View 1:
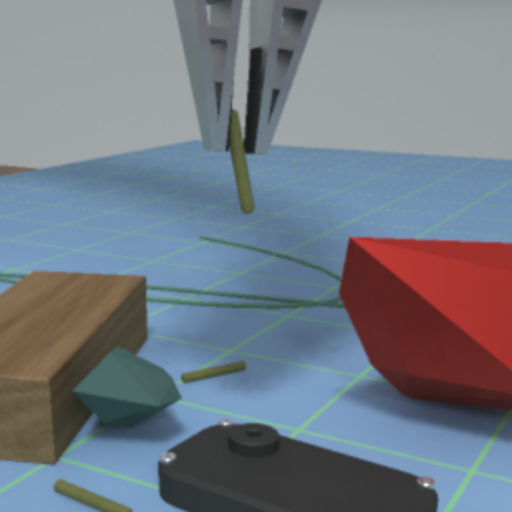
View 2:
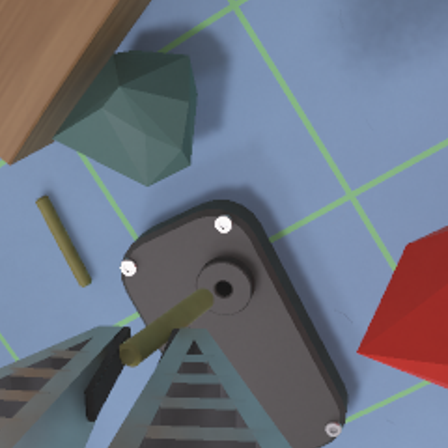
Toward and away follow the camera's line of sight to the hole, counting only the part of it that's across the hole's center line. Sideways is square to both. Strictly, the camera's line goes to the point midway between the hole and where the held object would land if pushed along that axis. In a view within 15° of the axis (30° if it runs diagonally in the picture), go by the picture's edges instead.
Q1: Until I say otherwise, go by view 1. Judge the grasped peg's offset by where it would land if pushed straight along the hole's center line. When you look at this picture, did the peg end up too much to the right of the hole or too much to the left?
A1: left
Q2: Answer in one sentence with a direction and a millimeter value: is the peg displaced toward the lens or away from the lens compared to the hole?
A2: It is displaced 24 mm away from the lens.
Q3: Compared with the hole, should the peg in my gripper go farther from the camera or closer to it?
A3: It should go closer to the camera.
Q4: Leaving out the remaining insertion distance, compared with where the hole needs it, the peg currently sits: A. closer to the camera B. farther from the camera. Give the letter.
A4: B
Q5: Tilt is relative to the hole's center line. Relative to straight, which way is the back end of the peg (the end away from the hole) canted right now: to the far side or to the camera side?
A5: Camera side
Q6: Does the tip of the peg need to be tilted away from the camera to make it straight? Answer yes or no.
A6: no
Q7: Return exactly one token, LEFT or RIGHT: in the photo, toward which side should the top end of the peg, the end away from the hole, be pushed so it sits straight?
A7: RIGHT
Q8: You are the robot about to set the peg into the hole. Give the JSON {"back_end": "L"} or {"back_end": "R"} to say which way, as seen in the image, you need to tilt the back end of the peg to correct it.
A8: {"back_end": "R"}
